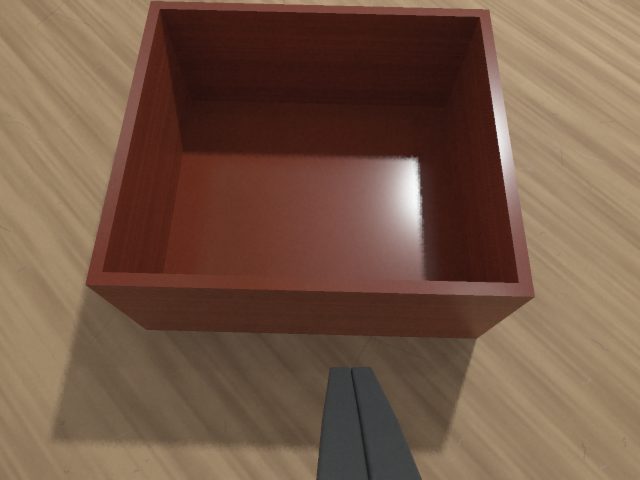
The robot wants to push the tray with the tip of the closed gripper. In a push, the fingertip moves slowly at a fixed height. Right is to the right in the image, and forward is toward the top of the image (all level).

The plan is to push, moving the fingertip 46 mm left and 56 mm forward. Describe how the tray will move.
It slides, and turns clockwise by about 25° (seen from above).
